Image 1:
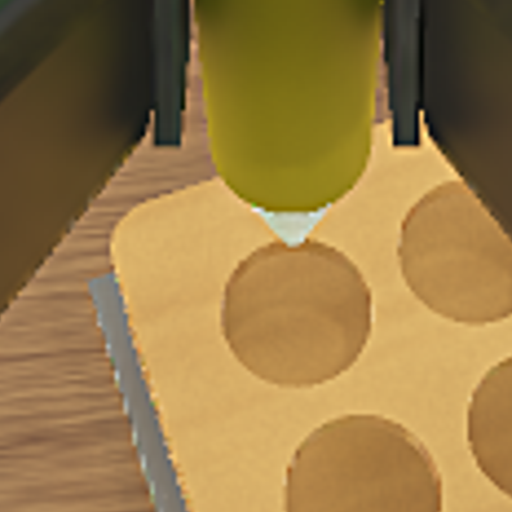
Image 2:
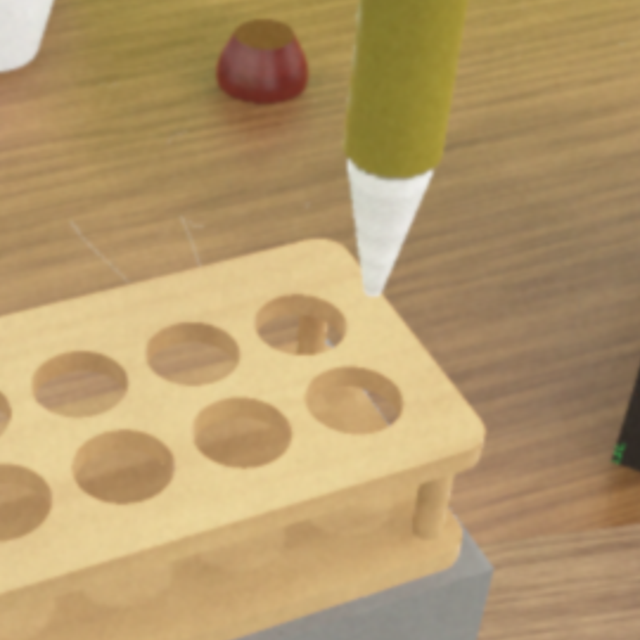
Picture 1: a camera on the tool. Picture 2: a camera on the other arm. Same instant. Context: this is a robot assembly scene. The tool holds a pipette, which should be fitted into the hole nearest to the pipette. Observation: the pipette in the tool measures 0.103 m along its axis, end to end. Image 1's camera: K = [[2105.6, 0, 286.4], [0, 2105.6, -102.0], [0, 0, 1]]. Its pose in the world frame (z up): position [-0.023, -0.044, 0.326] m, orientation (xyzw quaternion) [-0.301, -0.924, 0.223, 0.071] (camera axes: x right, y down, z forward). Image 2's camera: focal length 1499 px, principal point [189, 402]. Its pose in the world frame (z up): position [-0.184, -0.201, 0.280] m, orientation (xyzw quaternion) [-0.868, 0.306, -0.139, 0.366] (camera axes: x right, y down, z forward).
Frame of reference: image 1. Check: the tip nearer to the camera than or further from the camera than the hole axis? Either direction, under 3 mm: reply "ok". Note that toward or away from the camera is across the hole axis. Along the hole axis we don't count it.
ok
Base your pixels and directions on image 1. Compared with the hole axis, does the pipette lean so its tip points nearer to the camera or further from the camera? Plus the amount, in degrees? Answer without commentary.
0.2° nearer
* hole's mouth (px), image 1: [296, 311]
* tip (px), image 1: [292, 232]
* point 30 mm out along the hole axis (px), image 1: [297, 214]
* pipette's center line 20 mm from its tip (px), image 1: [291, 154]
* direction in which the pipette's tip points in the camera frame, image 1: [0.01, 0.46, 0.89]
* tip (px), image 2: [372, 291]
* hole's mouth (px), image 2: [354, 399]
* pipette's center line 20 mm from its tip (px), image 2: [388, 174]
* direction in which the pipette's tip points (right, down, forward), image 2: [-0.02, 0.72, 0.70]
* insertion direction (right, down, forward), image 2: [-0.02, 0.72, 0.69]
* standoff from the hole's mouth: 22.2 mm
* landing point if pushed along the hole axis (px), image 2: [357, 403]
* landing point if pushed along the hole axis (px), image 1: [292, 302]
